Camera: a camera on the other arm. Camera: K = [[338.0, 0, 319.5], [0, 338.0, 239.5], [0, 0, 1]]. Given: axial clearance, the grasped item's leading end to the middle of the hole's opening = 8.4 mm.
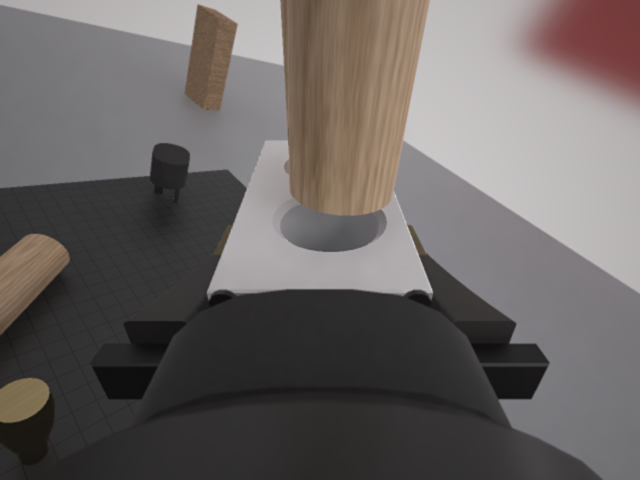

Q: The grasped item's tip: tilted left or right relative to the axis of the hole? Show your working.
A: Tip at x=340, y=188
30 mm back along its center line: x=351, y=74
If it were straight, that would be at x=345, y=74
The difference has a component of 5.7 px right
At about 4.24 px/mm, that's 5.7 / 4.24 = 1.3 mm
Its rear end leans asin(1.3 / 30) = 2° that way, so its tip points left
Answer: Left
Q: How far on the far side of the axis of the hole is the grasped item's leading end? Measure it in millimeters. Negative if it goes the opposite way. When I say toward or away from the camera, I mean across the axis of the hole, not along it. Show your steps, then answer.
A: Tip at x=340, y=188, hole at x=329, y=217
Gap along the axis ≈ 8.4 mm
Pushed straight in, it lands at x=339, y=213
Its miss has a component of 4.0 px away from the camera
Scale that way ≈ 1.74 px/mm
Offset = 4.0 / 1.74 = 2.3 mm
Answer: 2.3
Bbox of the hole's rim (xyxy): [279, 194, 379, 247]
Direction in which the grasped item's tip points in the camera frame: [-0.04, 0.81, 0.58]
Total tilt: 3°
